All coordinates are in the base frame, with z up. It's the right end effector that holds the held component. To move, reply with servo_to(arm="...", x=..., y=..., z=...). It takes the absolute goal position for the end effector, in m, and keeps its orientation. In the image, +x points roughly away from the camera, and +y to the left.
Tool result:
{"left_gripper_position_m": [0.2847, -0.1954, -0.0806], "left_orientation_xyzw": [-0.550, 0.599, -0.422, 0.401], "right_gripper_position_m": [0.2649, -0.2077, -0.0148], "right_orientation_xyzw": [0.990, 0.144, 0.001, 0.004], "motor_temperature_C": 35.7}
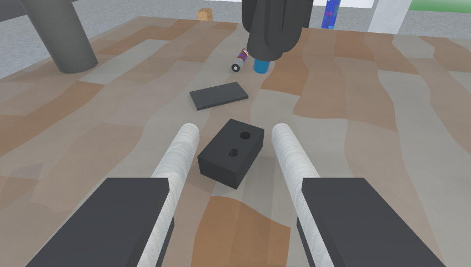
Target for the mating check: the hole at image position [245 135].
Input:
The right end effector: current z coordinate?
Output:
-0.0148
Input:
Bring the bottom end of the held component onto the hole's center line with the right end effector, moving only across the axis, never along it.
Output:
servo_to(arm="right", x=0.2779, y=-0.2029, z=-0.0148)
